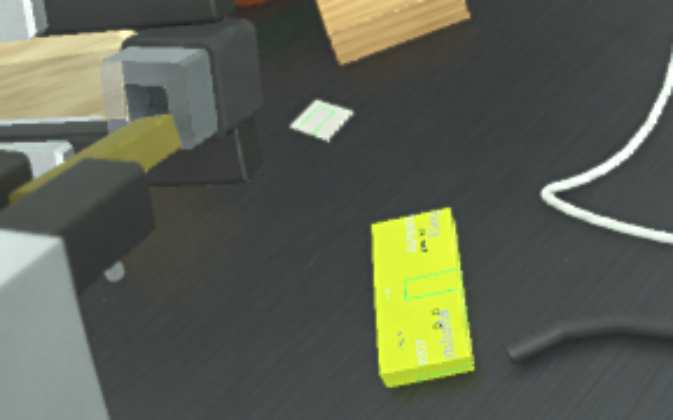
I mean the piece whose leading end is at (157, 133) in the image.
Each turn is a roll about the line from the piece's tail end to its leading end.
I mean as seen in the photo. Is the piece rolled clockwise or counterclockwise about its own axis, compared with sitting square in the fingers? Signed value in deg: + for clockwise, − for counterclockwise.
-11.3
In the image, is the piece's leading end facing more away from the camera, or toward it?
Away
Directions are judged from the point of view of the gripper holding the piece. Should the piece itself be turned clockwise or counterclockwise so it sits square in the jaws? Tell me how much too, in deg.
Clockwise, 11.3 deg
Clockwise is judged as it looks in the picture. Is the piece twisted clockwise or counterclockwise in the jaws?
Counterclockwise
